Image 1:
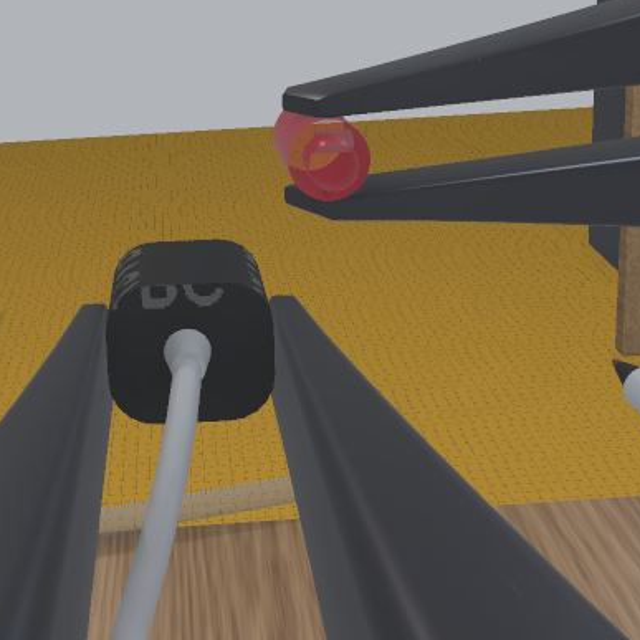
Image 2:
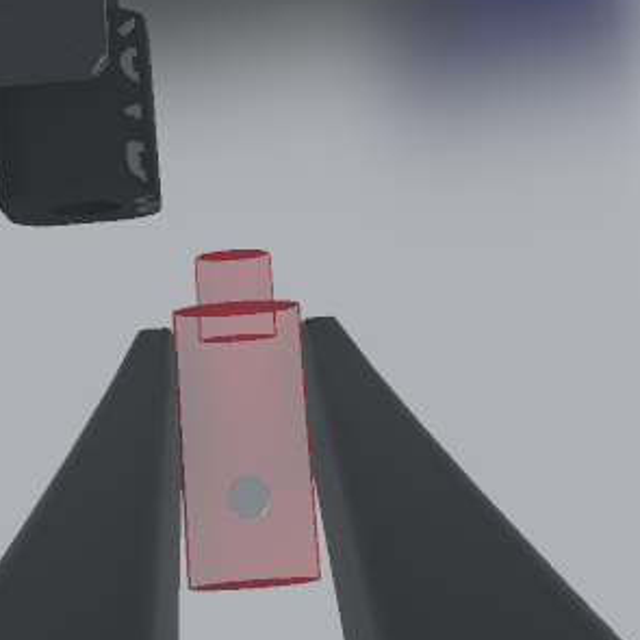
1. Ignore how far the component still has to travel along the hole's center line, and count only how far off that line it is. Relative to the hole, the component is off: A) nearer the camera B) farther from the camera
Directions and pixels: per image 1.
A
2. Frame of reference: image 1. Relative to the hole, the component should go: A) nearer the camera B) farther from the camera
B
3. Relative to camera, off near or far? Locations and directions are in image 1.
Near
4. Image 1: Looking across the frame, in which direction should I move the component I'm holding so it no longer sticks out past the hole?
To the left.
